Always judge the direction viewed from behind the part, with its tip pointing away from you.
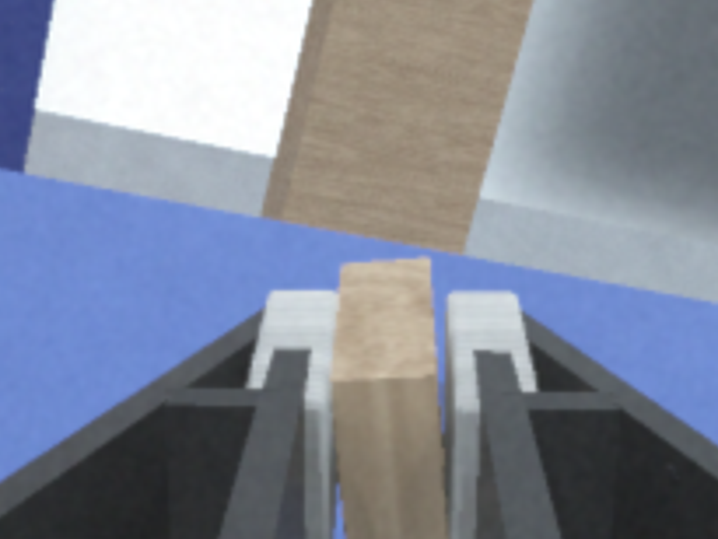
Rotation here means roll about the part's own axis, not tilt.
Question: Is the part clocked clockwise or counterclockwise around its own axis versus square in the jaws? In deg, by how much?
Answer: Counterclockwise, 5°
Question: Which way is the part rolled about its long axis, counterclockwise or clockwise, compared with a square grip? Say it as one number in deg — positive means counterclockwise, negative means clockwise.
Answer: +5
